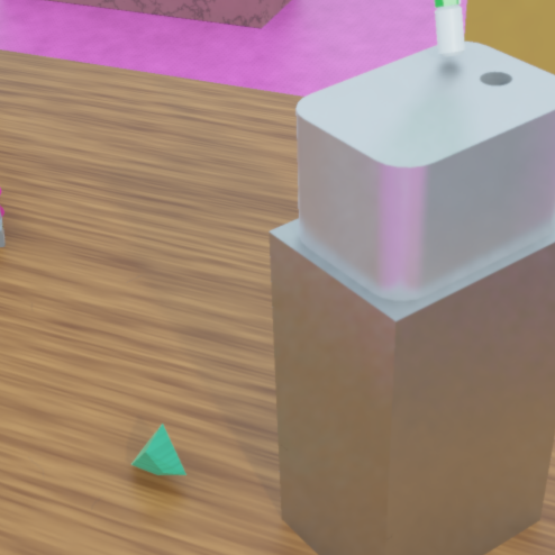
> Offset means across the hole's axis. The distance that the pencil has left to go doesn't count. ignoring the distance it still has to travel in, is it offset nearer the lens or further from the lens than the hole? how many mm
further from the lens, 10 mm

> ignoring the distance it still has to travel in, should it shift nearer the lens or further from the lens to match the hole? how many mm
nearer the lens, 10 mm

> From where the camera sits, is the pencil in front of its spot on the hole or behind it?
behind

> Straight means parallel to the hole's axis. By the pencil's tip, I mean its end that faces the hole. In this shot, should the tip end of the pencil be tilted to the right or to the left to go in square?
It should be tilted to the left.

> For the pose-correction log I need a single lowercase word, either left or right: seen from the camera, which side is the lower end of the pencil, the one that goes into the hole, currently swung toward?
right

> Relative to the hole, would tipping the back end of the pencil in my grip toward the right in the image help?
Yes

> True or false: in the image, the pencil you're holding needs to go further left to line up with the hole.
False

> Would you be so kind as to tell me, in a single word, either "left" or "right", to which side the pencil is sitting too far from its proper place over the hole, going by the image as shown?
left

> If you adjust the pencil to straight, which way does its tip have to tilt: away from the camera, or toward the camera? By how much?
Away from the camera, 23.3 degrees
